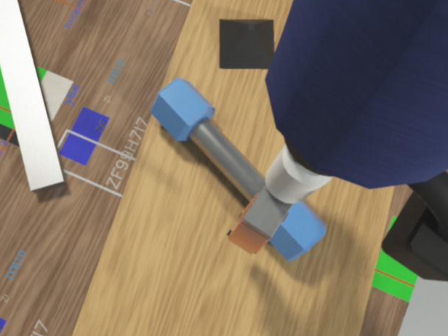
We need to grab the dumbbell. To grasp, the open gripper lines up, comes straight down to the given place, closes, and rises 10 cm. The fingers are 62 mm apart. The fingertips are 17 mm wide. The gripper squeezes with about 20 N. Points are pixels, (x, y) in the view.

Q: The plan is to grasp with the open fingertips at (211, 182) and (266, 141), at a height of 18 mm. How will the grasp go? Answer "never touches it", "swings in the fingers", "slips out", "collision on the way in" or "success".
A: success
